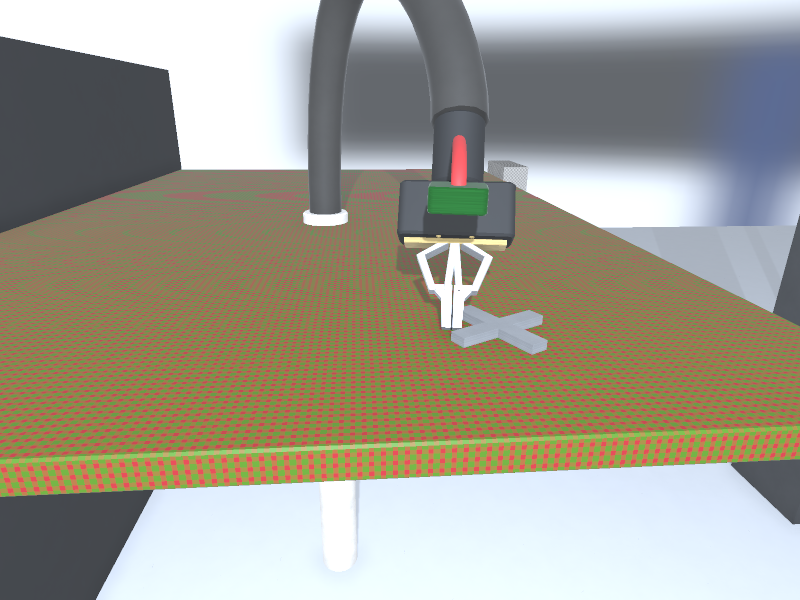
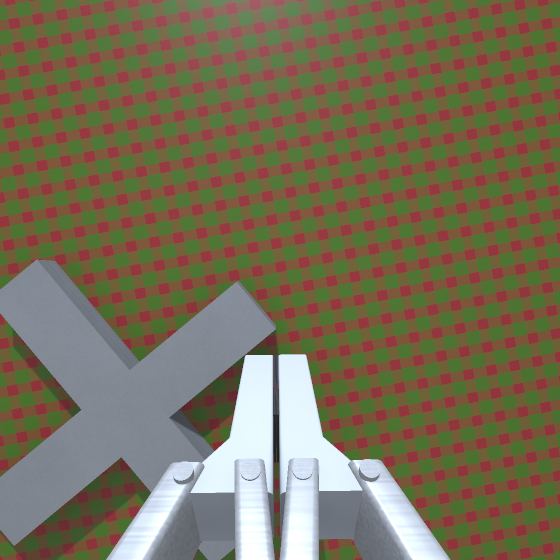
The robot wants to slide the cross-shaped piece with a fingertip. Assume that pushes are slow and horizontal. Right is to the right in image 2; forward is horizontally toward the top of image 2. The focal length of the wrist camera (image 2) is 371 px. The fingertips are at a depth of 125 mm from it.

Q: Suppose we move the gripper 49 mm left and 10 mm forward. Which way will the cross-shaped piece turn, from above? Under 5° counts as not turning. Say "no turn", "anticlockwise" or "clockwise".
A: anticlockwise
